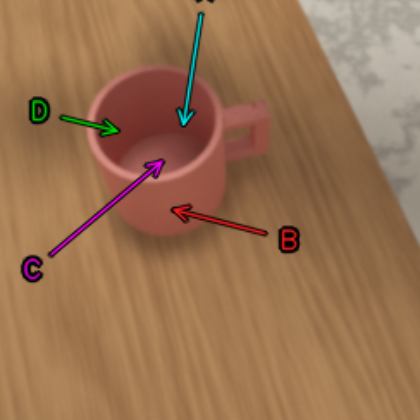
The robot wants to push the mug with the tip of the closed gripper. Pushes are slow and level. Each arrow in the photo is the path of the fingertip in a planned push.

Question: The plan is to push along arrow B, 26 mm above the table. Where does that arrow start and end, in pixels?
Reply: From [265, 233] to [174, 210]

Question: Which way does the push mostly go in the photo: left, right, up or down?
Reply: left

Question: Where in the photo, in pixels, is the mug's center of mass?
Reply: [173, 155]

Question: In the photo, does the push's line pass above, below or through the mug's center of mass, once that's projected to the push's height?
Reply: Below it

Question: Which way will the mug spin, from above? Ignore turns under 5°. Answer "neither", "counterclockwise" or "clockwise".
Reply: clockwise
